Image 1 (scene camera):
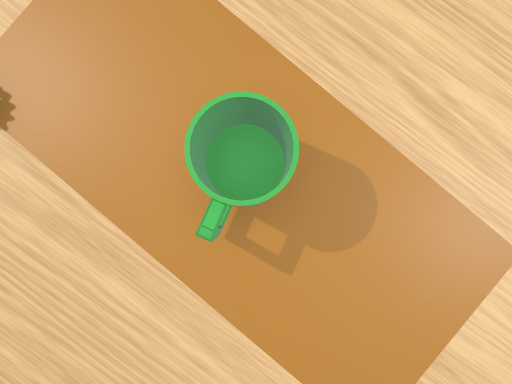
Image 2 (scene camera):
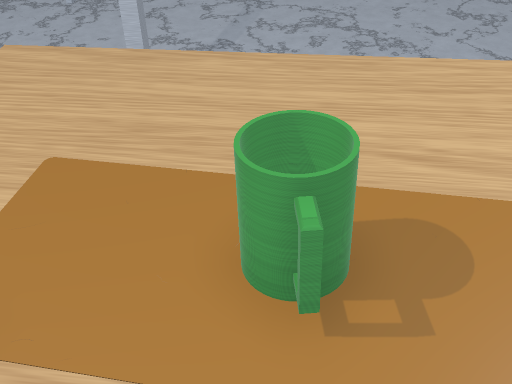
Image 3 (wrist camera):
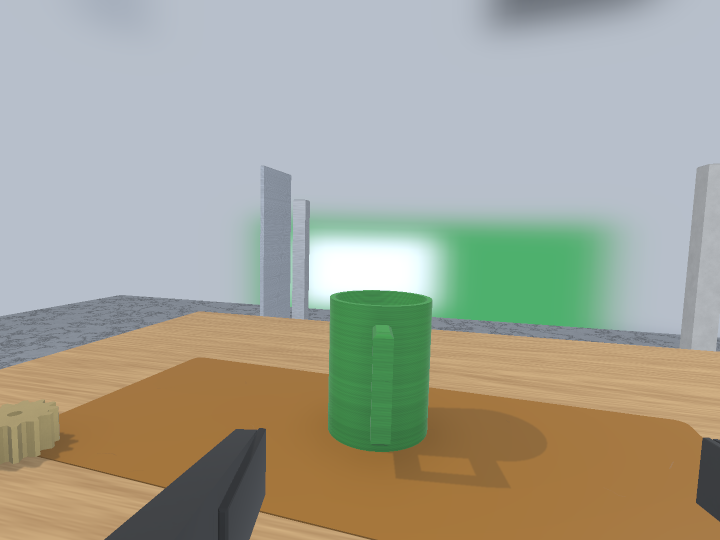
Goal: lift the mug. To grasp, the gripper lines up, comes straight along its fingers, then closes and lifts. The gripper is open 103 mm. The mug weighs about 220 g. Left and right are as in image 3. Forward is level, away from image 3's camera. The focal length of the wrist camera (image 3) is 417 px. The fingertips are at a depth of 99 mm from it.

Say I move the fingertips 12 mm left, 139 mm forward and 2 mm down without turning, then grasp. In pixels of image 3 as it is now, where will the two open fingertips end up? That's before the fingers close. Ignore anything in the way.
[299, 330] and [479, 335]

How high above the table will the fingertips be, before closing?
87 mm

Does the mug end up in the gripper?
No.

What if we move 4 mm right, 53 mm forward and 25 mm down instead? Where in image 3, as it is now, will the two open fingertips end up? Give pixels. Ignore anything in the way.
[308, 445] and [586, 451]

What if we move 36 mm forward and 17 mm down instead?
[290, 450] and [604, 456]
